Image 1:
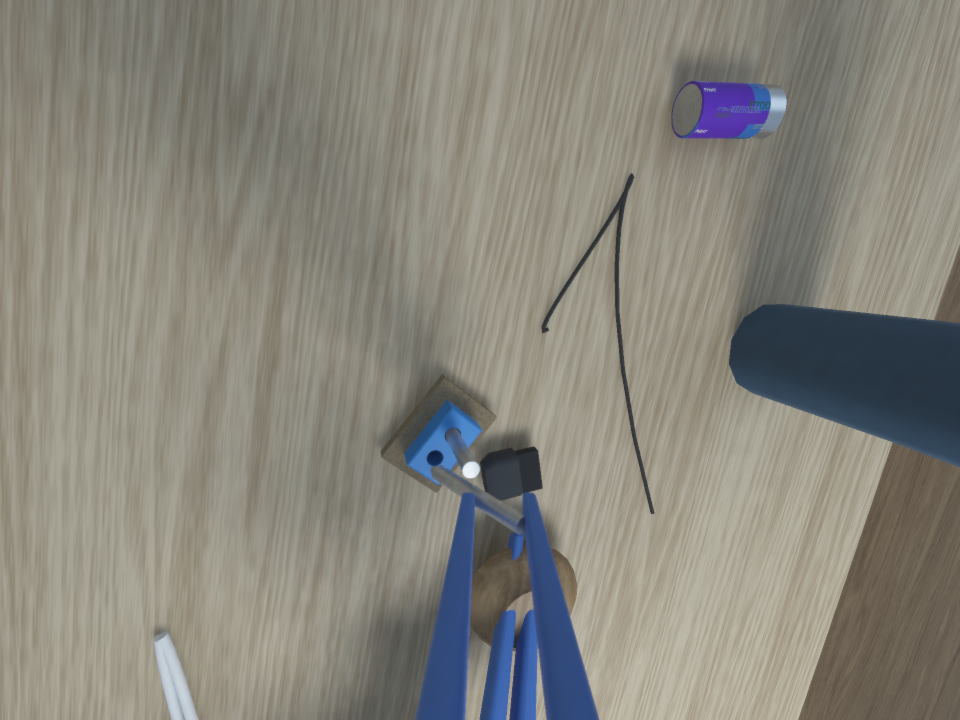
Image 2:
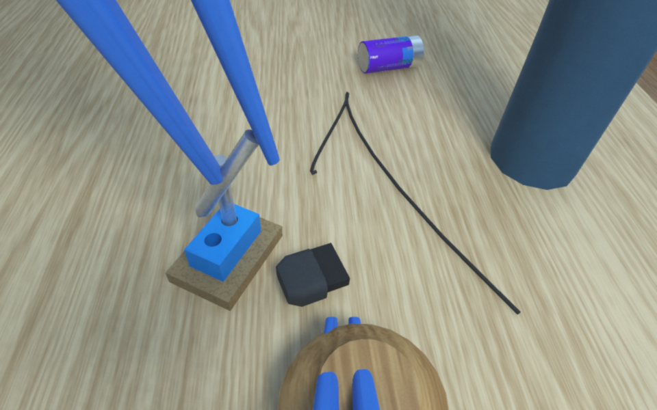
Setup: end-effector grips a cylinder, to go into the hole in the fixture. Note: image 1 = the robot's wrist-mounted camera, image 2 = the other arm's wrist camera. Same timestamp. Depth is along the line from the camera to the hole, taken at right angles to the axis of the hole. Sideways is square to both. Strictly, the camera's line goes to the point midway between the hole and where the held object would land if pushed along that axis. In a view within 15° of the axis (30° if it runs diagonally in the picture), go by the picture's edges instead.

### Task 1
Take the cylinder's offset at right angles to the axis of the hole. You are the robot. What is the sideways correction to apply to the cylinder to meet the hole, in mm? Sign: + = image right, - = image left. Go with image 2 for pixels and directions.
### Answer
+3.5 mm

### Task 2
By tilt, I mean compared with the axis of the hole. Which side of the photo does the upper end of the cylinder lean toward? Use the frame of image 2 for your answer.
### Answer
The right.

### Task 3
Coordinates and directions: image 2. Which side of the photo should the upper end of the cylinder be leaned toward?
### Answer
The left.

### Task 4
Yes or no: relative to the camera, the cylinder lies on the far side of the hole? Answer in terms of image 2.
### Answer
Yes

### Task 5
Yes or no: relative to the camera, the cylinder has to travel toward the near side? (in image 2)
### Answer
Yes

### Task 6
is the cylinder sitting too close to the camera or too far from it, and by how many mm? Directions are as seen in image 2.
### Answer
too far from the camera, 2.7 mm
